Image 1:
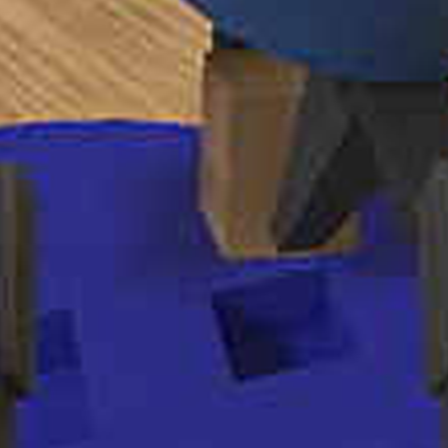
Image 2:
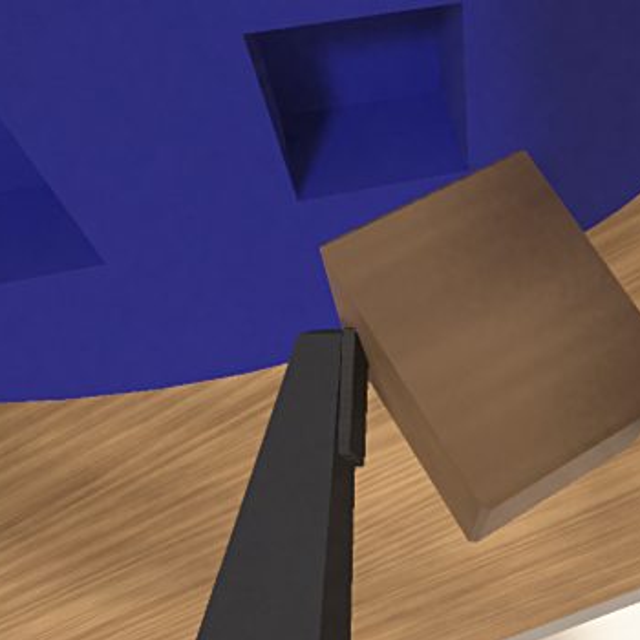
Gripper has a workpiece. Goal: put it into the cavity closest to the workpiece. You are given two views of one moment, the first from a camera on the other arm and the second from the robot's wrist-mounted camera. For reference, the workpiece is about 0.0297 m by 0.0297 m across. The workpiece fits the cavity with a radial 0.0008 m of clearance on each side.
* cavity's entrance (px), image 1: [281, 322]
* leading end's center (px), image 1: [274, 231]
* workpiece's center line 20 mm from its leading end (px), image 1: [278, 149]
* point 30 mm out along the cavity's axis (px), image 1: [271, 236]
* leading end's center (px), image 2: [423, 253]
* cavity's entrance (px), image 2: [371, 111]
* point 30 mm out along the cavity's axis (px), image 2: [411, 252]
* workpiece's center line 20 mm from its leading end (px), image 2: [497, 364]
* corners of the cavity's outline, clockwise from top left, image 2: [242, 34], [462, 2], [468, 170], [297, 201]
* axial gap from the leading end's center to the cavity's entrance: 29.7 mm
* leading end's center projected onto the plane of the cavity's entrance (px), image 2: [383, 115]
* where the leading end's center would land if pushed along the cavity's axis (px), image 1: [283, 316]
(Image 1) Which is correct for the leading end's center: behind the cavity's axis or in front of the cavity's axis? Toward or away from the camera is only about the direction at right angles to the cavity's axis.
behind
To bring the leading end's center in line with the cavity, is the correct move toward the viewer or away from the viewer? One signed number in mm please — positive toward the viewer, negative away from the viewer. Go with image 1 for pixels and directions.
+2.0
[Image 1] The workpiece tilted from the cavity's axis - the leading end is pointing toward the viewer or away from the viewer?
toward
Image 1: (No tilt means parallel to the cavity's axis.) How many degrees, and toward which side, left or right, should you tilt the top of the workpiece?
8.4 degrees, left
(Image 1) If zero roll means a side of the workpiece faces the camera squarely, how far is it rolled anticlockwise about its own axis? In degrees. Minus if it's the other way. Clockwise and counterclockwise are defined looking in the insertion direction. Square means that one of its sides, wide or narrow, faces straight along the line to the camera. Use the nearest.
+15.0
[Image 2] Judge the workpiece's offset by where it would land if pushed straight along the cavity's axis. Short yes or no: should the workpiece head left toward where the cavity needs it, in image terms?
Yes
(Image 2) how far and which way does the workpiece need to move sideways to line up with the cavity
1.7 mm left
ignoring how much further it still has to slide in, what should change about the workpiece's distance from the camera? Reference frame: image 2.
make it closer
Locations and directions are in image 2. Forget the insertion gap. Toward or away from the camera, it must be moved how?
Toward the camera
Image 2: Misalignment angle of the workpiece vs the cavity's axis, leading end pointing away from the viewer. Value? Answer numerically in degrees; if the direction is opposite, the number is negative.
-13.7
